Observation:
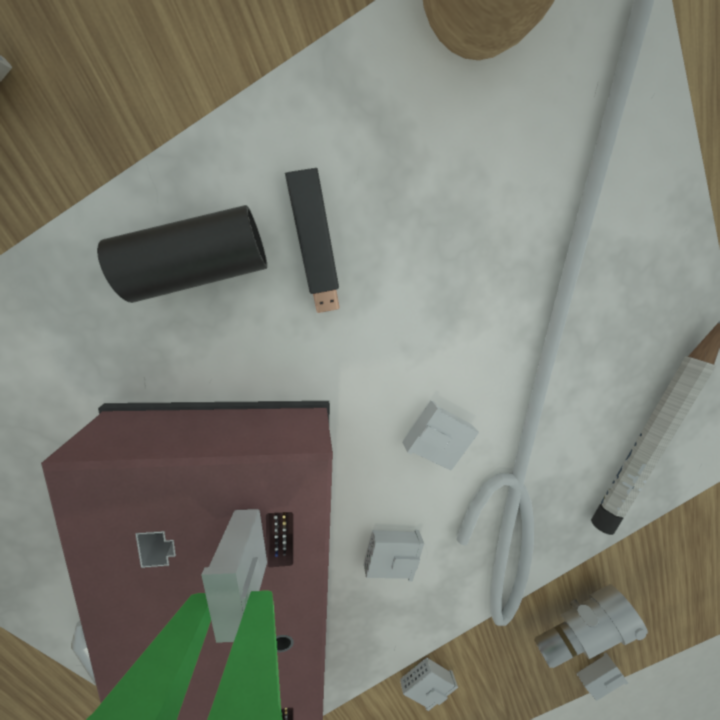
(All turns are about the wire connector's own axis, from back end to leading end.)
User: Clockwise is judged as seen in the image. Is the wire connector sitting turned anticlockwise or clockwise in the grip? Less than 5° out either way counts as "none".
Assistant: none
